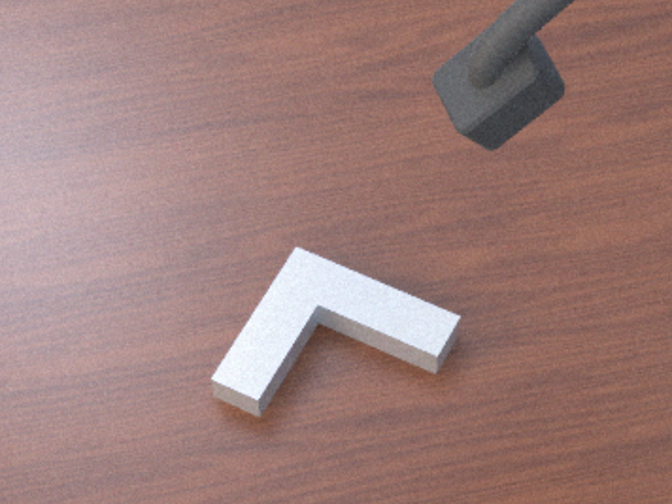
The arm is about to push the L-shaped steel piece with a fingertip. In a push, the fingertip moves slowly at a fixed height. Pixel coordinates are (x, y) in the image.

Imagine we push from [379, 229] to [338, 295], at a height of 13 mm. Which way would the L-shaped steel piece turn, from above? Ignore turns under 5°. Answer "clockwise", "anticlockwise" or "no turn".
no turn
